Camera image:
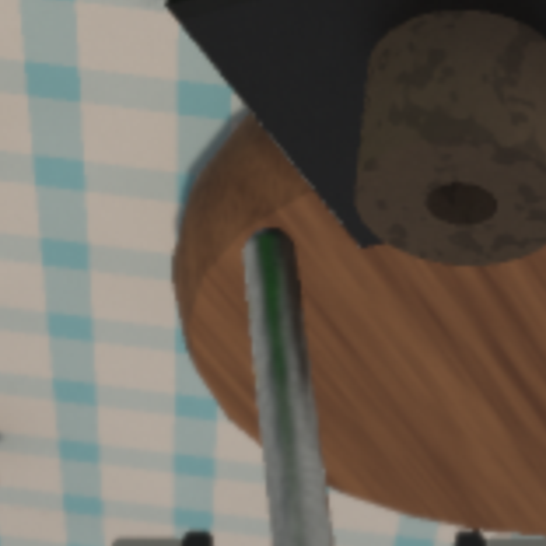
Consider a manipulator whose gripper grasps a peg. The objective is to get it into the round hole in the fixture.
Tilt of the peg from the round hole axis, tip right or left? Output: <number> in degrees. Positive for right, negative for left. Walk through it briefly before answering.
Tip at [267, 231]
20 mm back along its center line: [293, 457]
If it were straight, that would be at [230, 459]
The difference has a component of 61.6 px right
At about 12.86 px/mm, that's 61.6 / 12.86 = 4.8 mm
Its rear end leans asin(4.8 / 20) = 14° that way, so its tip points left
Answer: -14
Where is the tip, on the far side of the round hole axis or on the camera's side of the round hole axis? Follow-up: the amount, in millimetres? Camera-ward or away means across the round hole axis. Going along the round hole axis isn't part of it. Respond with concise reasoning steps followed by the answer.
Tip at [267, 231], round hole at [461, 204]
Gap along the axis ≈ 2.1 mm
Pushed straight in, it lands at [270, 210]
Its miss has a component of 27.2 px away from the camera
Scale that way ≈ 6.67 px/mm
Offset = 27.2 / 6.67 = 4.1 mm
Answer: 4.1 mm to the far side
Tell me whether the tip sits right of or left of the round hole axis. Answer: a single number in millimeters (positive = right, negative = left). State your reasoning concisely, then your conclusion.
Tip at [267, 231], round hole at [461, 204]
Gap along the axis ≈ 2.1 mm
Pushed straight in, it lands at [270, 210]
Its miss has a component of 189.0 px left
Scale that way ≈ 11.31 px/mm
Offset = 189.0 / 11.31 = 16.7 mm
Answer: -16.7
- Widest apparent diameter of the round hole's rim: 72 px
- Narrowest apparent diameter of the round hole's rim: 43 px
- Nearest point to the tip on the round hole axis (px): [460, 225]
